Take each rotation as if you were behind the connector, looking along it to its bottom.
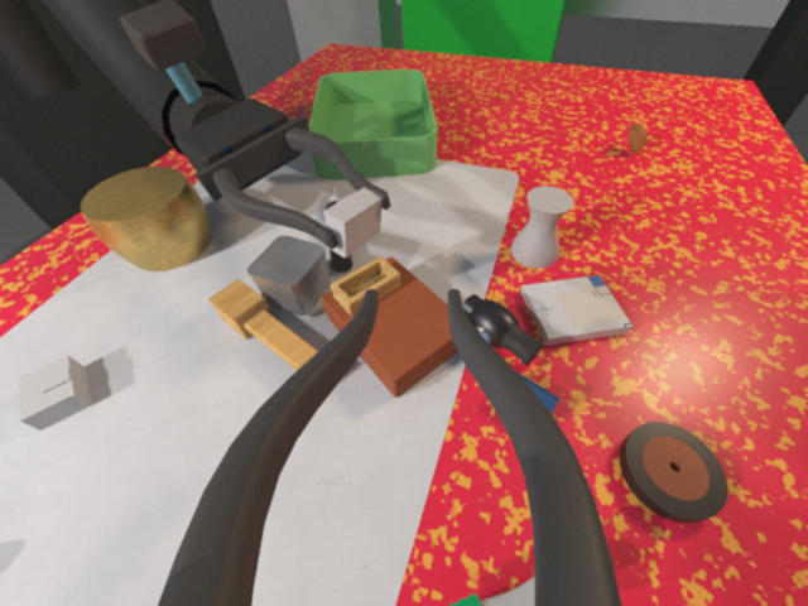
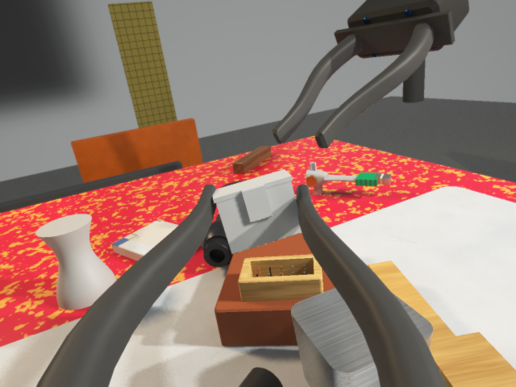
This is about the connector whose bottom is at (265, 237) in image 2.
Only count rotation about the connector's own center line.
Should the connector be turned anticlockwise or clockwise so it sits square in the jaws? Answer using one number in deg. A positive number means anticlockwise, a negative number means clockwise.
-10
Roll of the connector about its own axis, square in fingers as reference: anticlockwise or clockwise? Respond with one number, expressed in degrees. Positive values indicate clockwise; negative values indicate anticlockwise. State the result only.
-10
